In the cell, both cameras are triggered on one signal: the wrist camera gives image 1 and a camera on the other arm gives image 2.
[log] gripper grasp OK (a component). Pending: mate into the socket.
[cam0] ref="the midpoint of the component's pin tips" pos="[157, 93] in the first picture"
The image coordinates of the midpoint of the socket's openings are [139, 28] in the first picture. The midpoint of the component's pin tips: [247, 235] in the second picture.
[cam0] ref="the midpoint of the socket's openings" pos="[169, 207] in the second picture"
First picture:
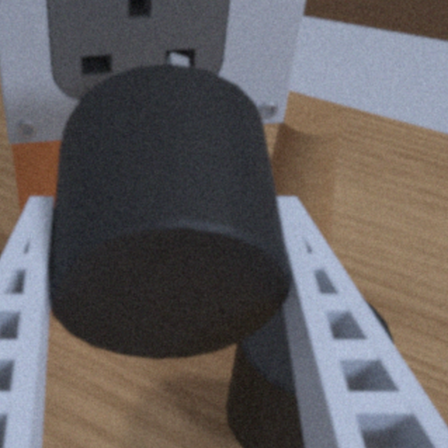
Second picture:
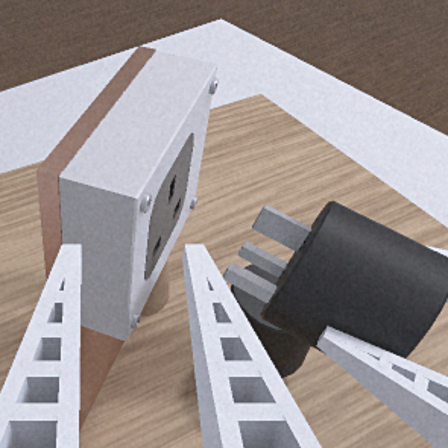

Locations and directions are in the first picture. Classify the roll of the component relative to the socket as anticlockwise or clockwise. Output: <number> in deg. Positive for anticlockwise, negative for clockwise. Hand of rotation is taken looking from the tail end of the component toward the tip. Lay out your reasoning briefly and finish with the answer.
Across its tip, its midline runs from [98, 74] to [213, 110]
Matched to the socket, that would run from [94, 92] to [220, 93]
So it's rolled about 21° clockwise
Answer: -21
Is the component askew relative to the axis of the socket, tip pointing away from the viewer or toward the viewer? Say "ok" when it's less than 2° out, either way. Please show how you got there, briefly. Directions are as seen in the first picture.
Tip at [157, 93]
50 mm back along its center line: [166, 275]
If it were straight, that would be at [207, 242]
The difference has a component of 23.3 px away from the viewer
At about 3.96 px/mm, that's 23.3 / 3.96 = 5.9 mm
Its tail end leans asin(5.9 / 50) = 7° that way, so its tip points toward the viewer
Answer: Toward
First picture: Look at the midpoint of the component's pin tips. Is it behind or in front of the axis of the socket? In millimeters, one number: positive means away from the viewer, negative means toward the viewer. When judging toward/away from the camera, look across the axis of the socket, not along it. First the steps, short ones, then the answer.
The first picture: tip at [157, 93], socket at [139, 28]
The second picture: tip at [247, 235], socket at [169, 207]
Let g be the gap along the axis, d the offset away from the first picture's camera, and s the offset to the right in the first picture
s ≈ -0.9 mm
In the first picture it looks 14.6 mm out along the axis: 0.46 g + 0.89 d = 14.6
In the second picture it looks 27.1 mm out along the axis: 0.98 g + 0.16 d + 0.09 s = 27.1
Solving: g = 27.4 mm, d = 2.3 mm
Answer: 2.3
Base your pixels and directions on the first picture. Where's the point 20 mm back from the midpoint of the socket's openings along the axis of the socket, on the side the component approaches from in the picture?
[152, 66]
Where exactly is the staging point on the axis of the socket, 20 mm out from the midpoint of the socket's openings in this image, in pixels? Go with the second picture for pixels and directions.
[227, 223]
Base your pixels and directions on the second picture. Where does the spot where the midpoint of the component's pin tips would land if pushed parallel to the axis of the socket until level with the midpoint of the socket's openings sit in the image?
[168, 213]
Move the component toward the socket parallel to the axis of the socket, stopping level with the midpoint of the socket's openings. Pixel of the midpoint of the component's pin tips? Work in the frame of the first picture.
[138, 38]
